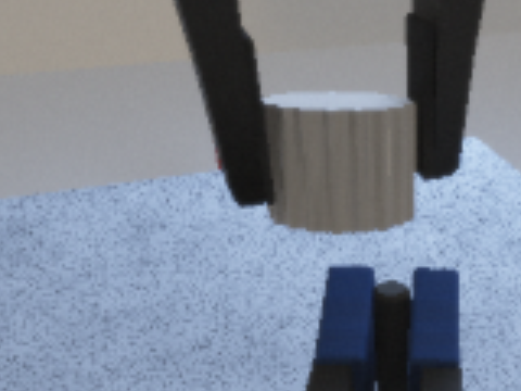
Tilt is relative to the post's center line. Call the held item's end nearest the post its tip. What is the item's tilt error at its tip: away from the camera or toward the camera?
The tip is off by 11.1° toward the camera.

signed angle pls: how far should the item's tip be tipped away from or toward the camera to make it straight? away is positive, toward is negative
+11.1°

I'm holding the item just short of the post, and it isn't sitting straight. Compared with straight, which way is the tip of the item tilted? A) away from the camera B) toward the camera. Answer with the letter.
B

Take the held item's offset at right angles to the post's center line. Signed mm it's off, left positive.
8 mm

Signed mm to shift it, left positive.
-8 mm

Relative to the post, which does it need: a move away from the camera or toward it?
away

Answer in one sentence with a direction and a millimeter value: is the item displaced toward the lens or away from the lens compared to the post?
It is displaced 3 mm toward the lens.
